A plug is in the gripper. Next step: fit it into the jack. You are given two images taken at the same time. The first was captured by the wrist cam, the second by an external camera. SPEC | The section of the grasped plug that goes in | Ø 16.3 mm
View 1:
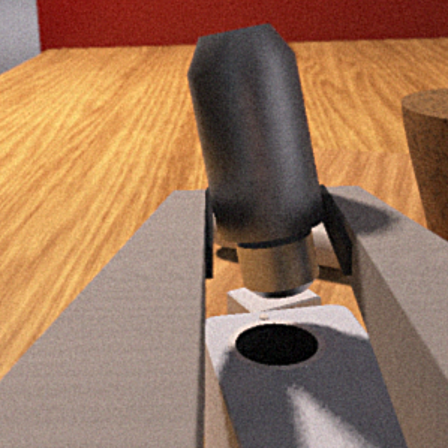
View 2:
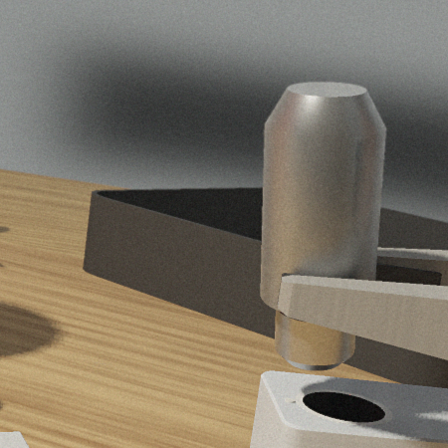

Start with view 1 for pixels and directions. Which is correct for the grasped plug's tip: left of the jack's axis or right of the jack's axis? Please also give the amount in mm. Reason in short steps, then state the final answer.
Bottom at (283,288), jack at (276,343)
Gap along the axis ≈ 8.6 mm
Pushed straight in, it lands at (283,325)
Its miss has a component of 7.1 px right
Scale that way ≈ 4.79 px/mm
Offset = 7.1 / 4.79 = 1.5 mm
So: 1.5 mm right
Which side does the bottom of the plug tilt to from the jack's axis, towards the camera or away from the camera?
Towards
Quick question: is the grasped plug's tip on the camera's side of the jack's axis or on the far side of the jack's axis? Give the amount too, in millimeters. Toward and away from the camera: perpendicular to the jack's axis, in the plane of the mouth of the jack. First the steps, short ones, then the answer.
View 1: bottom at (283,288), jack at (276,343)
View 2: bottom at (313,358), jack at (343,406)
Let g be the gap along the axis, d the offset away from view 1's camera, and s the offset to the right in view 1
s ≈ 1.5 mm
In view 1 it looks 11.2 mm out along the axis: 0.87 g + 0.49 d = 11.2
In view 2 it looks -7.6 mm across the axis (right is positive): -1.0 d - 0.04 s = -7.6
Solving: g = 8.6 mm, d = 7.5 mm
So: 7.5 mm to the far side
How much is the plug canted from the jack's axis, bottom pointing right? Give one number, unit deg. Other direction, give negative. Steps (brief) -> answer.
Bottom at (283,288)
50 mm back along its center line: (239,56)
If it were straight, that would be at (281,54)
The difference has a component of 42.9 px left
At about 5.0 px/mm, that's 42.9 / 5.0 = 8.6 mm
Its tail end leans asin(8.6 / 50) = 10° that way, so its bottom points right
So: +10
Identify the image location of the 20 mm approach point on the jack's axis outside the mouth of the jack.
(275,252)
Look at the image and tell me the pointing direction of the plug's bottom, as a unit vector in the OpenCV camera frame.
[0.19, 0.98, 0.11]
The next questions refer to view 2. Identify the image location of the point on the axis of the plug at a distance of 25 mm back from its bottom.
(319,243)
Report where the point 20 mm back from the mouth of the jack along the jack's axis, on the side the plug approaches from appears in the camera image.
(360,313)
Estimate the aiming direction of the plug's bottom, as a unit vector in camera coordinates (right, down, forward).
[-0.01, 0.93, 0.36]
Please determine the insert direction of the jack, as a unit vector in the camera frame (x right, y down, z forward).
[-0.14, 0.97, 0.21]
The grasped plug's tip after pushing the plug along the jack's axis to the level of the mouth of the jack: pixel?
(307,397)
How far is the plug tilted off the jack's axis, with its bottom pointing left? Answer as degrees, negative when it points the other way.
-6
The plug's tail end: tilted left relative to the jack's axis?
Yes
